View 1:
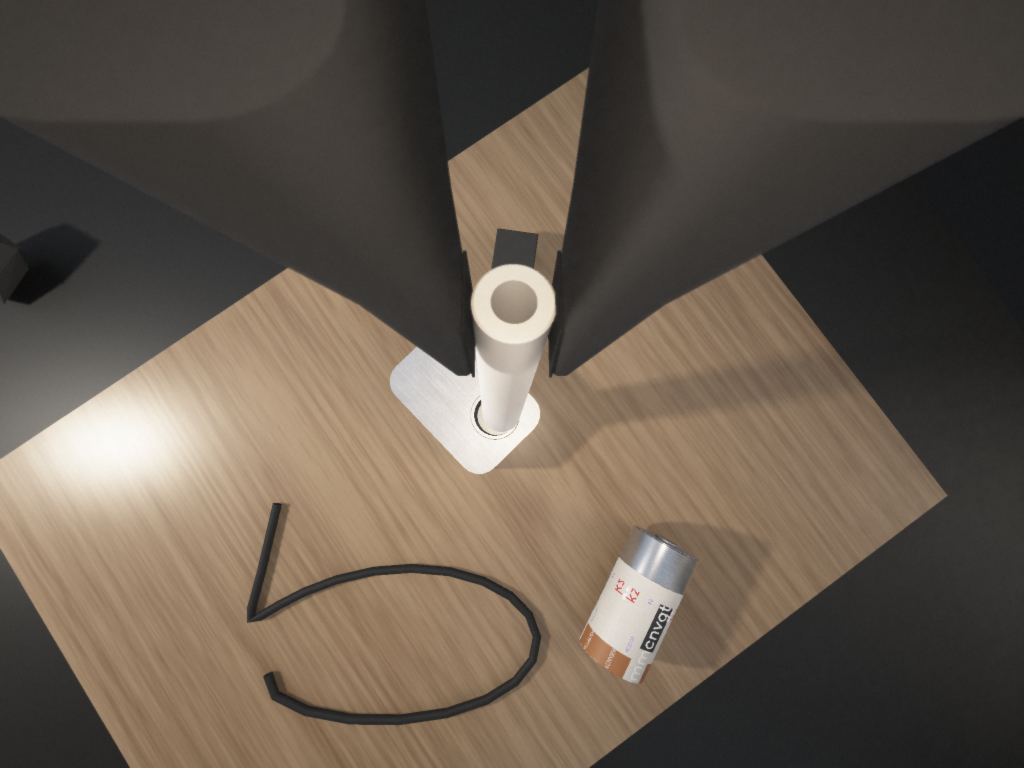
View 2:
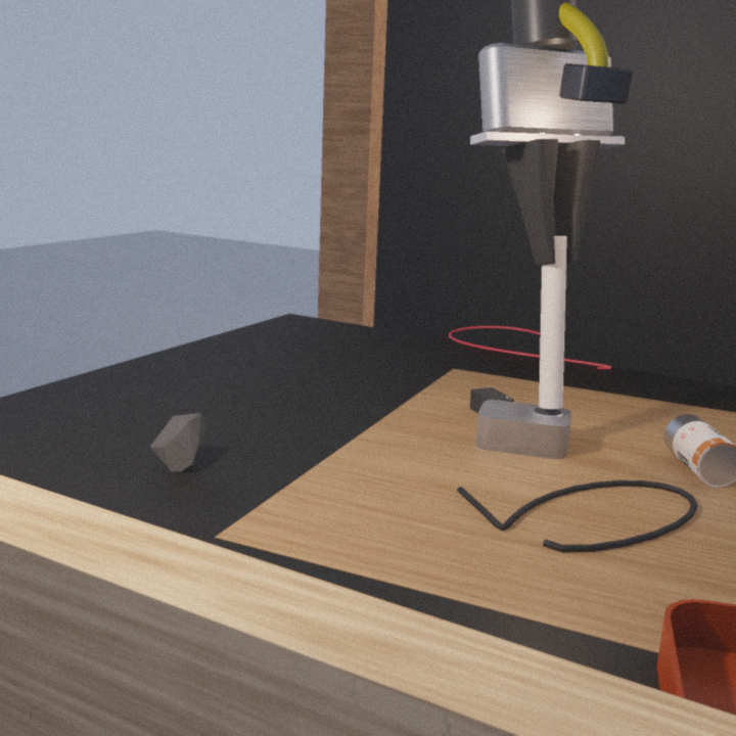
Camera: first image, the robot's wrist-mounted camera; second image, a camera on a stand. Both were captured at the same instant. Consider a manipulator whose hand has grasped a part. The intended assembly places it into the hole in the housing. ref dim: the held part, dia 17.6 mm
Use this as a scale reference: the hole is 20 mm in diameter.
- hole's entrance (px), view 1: (495,414)
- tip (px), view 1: (501,413)
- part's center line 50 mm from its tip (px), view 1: (504,389)
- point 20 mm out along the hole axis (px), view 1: (493,413)
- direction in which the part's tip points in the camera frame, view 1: [-0.04, 0.24, 0.97]
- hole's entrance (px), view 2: (547,411)
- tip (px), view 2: (550,406)
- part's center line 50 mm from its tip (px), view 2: (552,341)
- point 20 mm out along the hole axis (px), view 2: (550,386)
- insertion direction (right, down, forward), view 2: [-0.04, 0.96, 0.27]
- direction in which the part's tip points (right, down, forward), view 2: [0.00, 0.99, 0.12]
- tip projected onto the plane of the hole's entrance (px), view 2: (550,410)
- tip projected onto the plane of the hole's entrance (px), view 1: (501,413)

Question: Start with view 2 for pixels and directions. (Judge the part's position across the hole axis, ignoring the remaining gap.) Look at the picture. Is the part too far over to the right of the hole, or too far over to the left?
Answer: right

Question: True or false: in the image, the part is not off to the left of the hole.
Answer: True

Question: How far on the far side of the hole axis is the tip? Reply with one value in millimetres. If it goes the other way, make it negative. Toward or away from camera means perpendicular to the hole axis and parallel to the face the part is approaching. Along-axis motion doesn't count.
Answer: +3

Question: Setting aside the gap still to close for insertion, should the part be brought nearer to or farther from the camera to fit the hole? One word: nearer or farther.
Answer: nearer

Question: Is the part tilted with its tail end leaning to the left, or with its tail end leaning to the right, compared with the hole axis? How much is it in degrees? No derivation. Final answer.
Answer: left, 4 deg

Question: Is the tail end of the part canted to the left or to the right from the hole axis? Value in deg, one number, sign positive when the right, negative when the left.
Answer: -4

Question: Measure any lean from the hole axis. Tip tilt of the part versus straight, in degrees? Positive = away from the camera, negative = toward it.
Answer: -8°

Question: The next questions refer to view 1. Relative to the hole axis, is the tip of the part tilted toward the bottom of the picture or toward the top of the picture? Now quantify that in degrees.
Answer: down, 9 deg

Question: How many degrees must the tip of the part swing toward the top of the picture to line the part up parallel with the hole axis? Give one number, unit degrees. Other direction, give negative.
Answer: +9
